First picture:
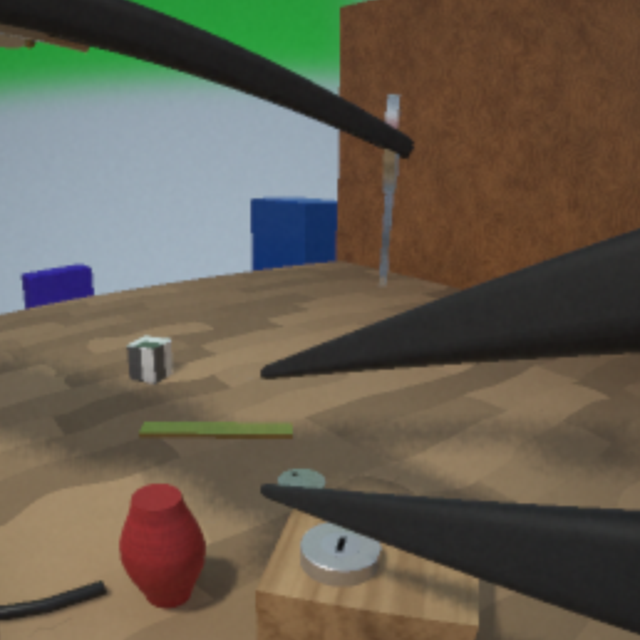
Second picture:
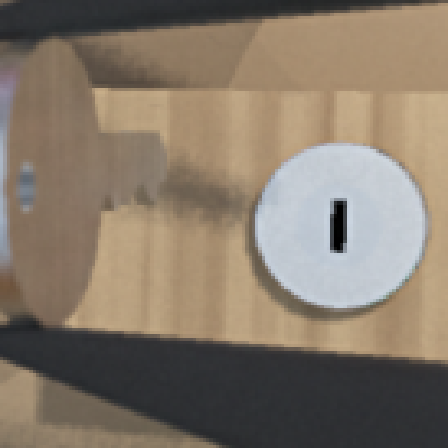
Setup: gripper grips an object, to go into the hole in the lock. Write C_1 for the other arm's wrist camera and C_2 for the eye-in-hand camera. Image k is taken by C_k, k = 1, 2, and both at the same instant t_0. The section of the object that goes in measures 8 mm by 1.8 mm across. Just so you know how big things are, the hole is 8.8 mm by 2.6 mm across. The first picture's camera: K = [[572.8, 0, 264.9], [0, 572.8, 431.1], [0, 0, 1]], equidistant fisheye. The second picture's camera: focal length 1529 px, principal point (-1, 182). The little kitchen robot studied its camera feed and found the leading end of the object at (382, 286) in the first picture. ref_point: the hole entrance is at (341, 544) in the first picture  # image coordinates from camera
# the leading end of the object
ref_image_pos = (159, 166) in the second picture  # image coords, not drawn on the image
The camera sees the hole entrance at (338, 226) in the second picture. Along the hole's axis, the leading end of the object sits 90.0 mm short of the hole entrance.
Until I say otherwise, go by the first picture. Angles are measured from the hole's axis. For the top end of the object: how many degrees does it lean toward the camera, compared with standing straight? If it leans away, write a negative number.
-3°

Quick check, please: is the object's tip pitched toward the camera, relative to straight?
Yes

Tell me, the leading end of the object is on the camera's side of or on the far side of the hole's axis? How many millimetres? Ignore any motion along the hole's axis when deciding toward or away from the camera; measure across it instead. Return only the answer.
Camera's side, 9.4 mm

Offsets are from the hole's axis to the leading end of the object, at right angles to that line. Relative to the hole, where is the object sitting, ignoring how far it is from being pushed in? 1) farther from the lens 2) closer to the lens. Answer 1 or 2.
2

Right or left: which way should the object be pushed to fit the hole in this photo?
It should be pushed to the left.

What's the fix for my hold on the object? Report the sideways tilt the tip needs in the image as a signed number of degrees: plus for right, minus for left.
2°
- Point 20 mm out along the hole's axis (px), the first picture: (345, 495)
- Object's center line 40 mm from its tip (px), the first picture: (393, 132)
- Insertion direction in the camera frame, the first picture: [0.00, 0.90, 0.44]
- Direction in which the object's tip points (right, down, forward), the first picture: [-0.04, 0.91, 0.41]
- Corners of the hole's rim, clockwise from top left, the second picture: (331, 199), (347, 199), (345, 252), (329, 252)
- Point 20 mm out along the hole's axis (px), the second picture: (319, 229)
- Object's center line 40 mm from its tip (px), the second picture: (31, 183)
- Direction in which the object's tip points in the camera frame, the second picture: [0.37, -0.05, 0.93]
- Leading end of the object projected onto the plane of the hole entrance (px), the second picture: (296, 171)
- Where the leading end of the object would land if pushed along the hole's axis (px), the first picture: (358, 563)
